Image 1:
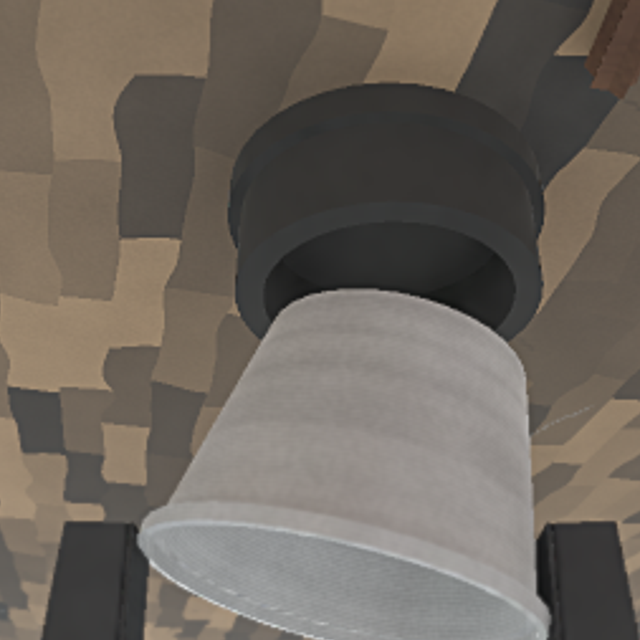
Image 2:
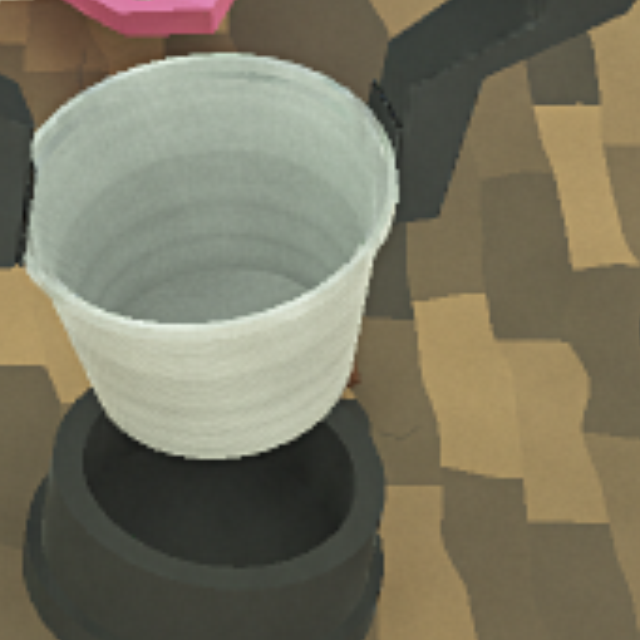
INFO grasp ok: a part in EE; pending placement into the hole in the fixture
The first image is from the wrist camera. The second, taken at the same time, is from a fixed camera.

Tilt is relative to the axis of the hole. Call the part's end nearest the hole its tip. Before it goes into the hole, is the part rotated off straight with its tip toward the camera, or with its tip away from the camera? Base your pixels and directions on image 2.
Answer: It's rotated with its tip away from the camera.
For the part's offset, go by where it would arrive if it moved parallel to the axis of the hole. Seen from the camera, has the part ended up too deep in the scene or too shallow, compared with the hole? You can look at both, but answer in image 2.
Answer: Too deep
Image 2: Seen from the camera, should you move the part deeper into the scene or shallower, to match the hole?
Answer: Shallower
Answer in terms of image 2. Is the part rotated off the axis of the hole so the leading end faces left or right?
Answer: right
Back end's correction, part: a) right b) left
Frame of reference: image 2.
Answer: a
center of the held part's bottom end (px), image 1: [396, 365]
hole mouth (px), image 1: [389, 301]
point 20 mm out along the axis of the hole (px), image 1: [393, 427]
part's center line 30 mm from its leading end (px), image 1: [342, 586]
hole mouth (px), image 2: [219, 469]
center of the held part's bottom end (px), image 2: [222, 361]
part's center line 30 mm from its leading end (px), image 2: [202, 199]
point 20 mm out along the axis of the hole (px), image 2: [240, 358]
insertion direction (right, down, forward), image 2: [-0.04, 0.69, 0.72]
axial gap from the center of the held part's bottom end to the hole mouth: 14 mm
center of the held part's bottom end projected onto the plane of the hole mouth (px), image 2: [207, 439]
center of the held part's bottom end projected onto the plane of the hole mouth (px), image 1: [393, 277]
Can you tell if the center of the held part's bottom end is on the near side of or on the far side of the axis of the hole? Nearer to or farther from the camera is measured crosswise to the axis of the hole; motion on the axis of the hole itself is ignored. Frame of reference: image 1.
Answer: near side
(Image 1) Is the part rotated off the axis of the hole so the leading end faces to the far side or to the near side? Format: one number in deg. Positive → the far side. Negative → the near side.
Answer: 0
